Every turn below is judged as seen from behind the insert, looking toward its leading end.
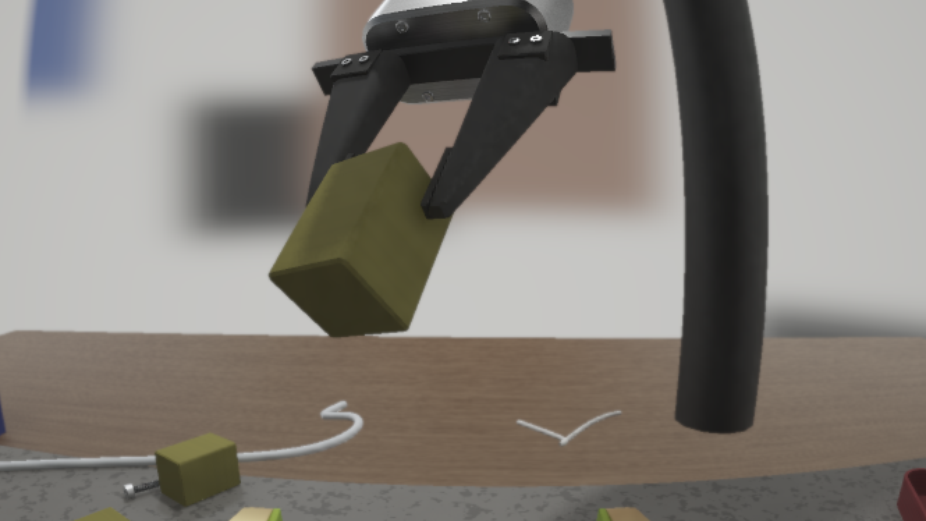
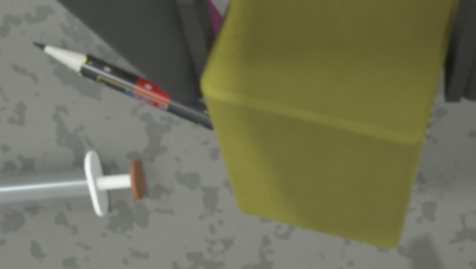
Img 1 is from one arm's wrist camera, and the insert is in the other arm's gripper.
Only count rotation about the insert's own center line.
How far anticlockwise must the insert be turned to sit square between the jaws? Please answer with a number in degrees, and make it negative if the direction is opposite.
+15
